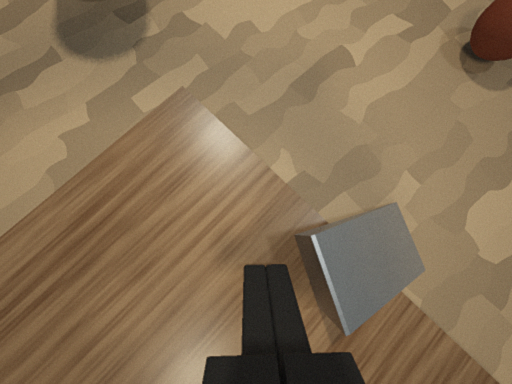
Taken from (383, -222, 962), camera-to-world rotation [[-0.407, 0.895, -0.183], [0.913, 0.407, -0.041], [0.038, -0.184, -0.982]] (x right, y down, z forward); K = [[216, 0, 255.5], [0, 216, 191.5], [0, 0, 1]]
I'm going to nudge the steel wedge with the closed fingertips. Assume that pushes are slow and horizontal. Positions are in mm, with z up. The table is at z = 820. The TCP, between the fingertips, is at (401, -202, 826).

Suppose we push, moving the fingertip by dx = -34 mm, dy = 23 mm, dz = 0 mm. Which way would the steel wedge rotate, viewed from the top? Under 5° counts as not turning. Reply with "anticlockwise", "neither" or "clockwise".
clockwise

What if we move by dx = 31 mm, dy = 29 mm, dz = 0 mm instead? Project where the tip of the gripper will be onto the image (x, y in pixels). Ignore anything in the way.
(290, 348)

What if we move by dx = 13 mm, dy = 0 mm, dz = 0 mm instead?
(255, 295)

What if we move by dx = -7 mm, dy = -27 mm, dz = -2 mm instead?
(229, 243)
